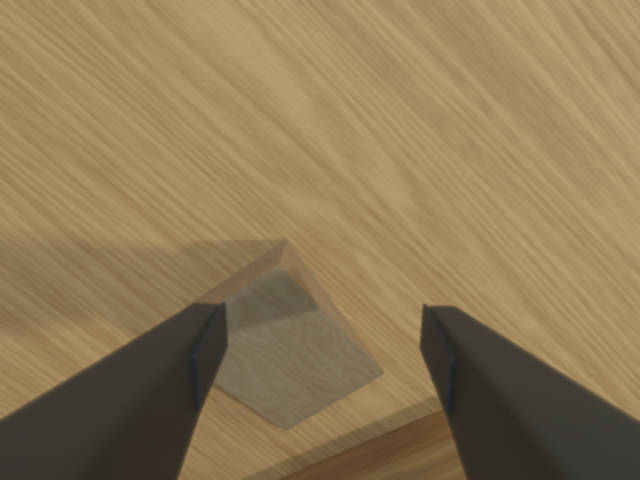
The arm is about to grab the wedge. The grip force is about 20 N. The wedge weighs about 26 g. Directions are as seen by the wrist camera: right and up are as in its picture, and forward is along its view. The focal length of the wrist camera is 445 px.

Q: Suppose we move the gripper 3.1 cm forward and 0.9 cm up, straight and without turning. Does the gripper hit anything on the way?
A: Yes

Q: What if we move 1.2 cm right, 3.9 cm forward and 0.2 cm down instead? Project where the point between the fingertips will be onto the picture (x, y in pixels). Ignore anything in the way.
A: (357, 309)

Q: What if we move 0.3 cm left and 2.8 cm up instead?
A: (311, 216)

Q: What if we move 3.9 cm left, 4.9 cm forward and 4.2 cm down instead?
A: (215, 414)

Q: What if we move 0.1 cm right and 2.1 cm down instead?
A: (328, 409)

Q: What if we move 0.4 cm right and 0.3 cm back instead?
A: (338, 327)

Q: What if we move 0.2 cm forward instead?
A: (323, 324)

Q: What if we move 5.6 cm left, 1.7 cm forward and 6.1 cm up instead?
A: (131, 105)
